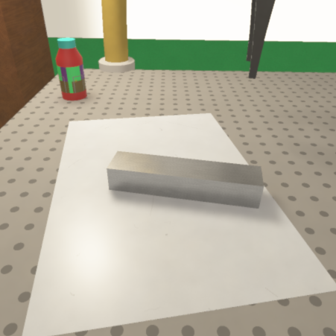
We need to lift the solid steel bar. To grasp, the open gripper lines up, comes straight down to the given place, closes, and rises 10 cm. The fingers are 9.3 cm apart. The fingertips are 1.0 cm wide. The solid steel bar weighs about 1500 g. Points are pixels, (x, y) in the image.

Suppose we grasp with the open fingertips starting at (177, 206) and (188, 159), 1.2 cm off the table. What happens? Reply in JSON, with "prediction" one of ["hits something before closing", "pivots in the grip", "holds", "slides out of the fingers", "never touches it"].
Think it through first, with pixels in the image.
Way in: clear.
The fingers overlap it by 1.8 cm from their tips.
Width at the pads: 3.8 cm
Once gripped, the pads press on it head-on.
Weight: about 1500 g
Center of mass: (184, 178), 0.1 cm horizontally from the middle of where it's gripped
The pads can hold that.
Answer: {"prediction": "holds"}
